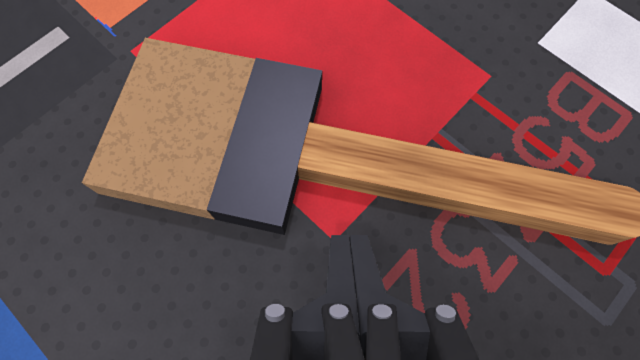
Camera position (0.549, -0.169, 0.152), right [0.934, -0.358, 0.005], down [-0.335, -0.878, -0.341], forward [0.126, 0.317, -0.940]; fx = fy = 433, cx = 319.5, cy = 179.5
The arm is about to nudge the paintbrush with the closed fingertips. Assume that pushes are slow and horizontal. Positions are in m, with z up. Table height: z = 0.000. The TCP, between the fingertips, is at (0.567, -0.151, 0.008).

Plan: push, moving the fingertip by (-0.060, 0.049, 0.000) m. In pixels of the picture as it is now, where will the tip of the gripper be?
(138, 194)

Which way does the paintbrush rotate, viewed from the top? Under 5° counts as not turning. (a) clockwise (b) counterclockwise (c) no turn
c
